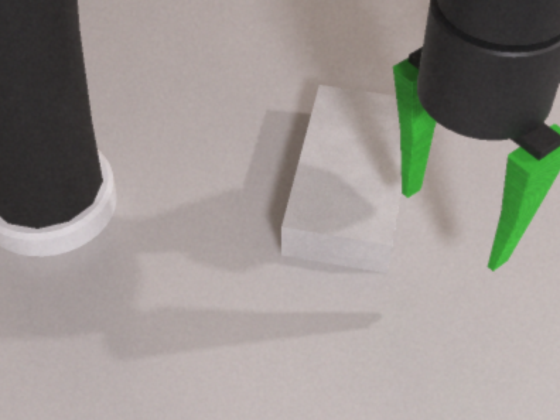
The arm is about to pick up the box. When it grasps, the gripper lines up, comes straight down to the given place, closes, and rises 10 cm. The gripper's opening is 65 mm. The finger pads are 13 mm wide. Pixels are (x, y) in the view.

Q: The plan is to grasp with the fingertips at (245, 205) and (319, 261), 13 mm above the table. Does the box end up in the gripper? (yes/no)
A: no
